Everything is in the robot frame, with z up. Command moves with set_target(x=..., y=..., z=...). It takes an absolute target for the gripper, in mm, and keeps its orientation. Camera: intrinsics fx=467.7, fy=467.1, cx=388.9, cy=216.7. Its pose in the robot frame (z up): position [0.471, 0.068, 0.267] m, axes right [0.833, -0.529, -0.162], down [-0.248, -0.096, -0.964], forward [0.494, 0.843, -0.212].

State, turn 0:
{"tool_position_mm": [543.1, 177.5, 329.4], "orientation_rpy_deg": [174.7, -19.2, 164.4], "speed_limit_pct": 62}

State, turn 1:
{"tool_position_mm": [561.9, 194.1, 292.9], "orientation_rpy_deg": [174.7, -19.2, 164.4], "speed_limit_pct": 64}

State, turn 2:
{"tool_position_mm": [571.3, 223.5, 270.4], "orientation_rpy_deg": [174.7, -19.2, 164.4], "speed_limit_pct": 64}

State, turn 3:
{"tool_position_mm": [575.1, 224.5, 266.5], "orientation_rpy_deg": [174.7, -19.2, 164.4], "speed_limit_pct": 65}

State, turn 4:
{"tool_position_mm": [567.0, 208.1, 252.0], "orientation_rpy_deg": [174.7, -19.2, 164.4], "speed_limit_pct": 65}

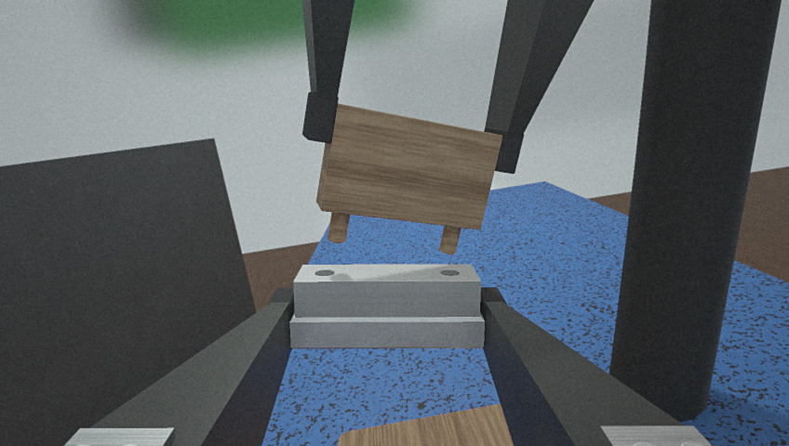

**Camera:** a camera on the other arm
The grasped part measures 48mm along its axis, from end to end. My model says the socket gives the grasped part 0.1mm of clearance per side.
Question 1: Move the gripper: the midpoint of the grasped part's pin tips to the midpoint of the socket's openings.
set_target(x=557.6, y=199.5, z=246.6)

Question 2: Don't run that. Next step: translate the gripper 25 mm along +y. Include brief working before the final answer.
Now at [567.0, 208.1, 252.0]
Move by [0.0, 25.0, 0.0]
x: 567.0 + 0.0 = 567.0
y: 208.1 + 25.0 = 233.1
z: 252.0 + 0.0 = 252.0
So: set_target(x=567.0, y=233.1, z=252.0)

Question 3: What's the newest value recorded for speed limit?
65%
